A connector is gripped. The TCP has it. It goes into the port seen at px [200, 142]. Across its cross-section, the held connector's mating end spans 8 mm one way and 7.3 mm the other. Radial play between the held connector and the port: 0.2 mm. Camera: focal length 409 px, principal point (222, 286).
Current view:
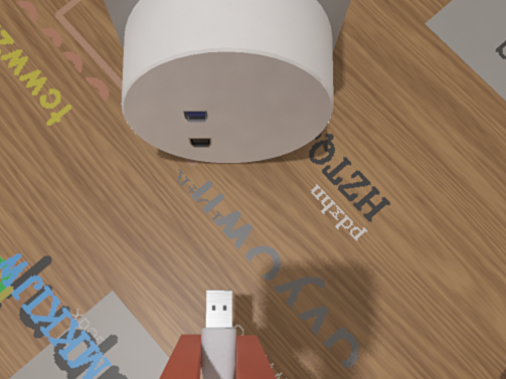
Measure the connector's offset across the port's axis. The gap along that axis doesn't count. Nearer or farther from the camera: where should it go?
farther
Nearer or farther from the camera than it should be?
nearer
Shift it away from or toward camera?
Away
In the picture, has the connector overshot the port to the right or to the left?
It has overshot to the right.
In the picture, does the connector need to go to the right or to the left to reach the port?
It needs to go to the left.
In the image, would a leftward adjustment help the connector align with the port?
Yes
